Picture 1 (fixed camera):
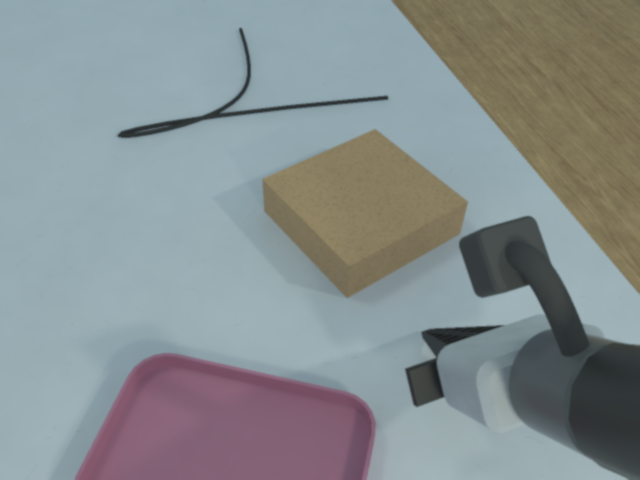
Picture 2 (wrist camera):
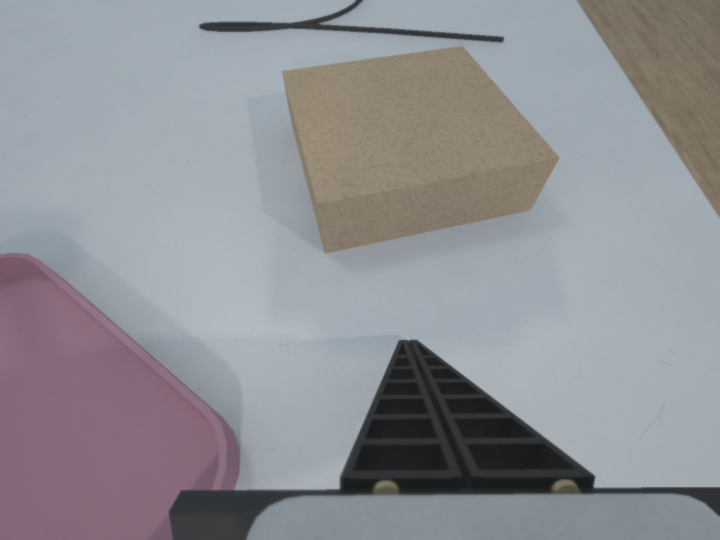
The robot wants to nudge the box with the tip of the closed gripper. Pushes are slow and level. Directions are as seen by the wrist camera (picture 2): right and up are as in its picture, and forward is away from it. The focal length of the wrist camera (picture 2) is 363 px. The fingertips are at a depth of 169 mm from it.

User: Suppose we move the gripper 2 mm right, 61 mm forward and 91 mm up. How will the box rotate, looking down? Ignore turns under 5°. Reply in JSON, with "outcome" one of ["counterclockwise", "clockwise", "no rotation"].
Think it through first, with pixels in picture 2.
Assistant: The push goes from (407, 344) to (398, 182).
In picture 2, it goes mostly up.
The center of mass is at (401, 137). Projected to the push's height, it's at (399, 156).
The push's line passes through the center of mass.
Pushing up, through the center of mass, slides it with almost no turn.
Answer: {"outcome": "no rotation"}

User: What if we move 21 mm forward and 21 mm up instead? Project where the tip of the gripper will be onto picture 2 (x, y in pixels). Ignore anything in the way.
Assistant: (402, 295)
